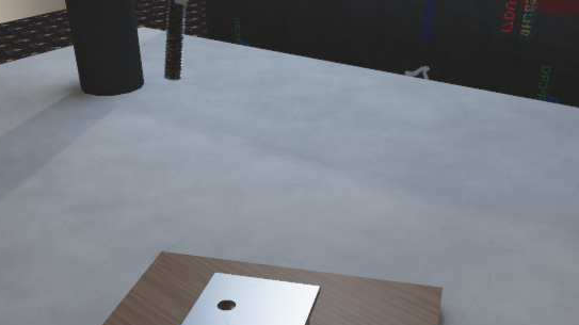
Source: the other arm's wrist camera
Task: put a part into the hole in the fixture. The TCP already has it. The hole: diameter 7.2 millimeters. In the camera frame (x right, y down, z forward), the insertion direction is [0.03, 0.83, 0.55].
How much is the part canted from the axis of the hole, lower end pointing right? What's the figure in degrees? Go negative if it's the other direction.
-9
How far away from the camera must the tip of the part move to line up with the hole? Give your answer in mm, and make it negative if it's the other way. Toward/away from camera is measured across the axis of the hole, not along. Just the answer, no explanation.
-13.2
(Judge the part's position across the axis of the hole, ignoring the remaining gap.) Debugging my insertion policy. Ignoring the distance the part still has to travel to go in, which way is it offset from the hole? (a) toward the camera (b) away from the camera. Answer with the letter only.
b
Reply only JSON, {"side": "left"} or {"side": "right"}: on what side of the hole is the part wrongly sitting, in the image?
{"side": "left"}
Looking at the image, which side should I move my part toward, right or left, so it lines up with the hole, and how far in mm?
Right, 12.3 mm
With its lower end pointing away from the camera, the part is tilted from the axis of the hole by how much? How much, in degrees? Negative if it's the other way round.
0
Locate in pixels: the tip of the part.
(172, 78)
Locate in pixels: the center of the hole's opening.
(226, 305)
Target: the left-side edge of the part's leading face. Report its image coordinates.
(163, 77)
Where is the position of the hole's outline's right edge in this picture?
(236, 304)
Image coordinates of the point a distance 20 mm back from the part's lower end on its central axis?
(176, 13)
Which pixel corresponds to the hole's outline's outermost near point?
(227, 310)
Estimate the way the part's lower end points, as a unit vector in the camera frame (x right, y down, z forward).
[-0.13, 0.84, 0.53]
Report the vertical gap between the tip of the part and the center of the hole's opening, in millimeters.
82.6 mm
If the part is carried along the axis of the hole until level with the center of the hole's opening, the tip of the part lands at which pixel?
(193, 288)
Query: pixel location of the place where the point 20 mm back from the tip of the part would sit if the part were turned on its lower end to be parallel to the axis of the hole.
(165, 13)
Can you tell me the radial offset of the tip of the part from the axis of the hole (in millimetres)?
18.0 mm
